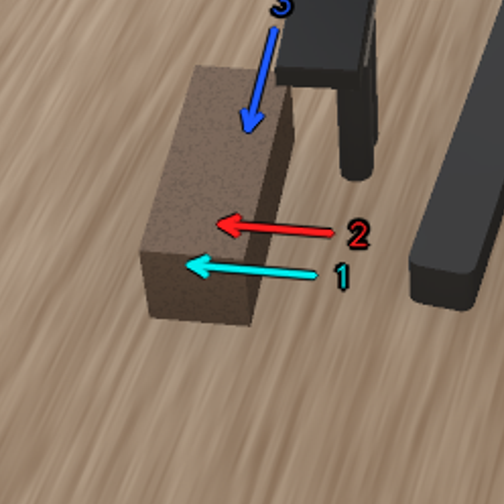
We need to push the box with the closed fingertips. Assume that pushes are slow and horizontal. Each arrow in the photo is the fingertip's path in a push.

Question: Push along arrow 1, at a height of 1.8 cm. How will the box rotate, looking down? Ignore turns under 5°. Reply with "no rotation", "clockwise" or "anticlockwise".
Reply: clockwise
